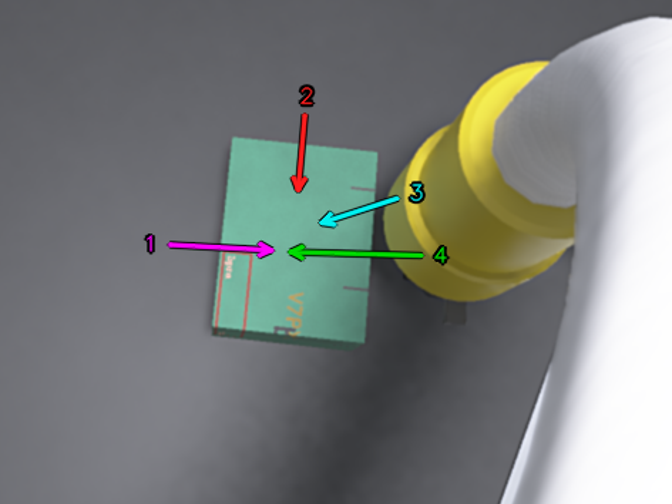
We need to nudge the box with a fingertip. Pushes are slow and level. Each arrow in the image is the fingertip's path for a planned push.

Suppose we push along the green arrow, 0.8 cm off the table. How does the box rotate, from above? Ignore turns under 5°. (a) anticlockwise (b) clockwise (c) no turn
c
